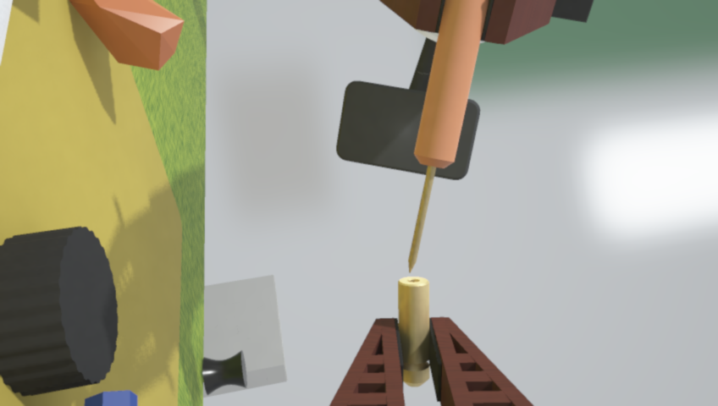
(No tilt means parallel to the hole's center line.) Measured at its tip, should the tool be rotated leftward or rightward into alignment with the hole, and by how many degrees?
Rightward, 12°
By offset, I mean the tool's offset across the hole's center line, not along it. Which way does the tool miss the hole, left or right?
left
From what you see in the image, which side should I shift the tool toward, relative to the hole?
The right
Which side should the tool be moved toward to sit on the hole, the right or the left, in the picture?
right
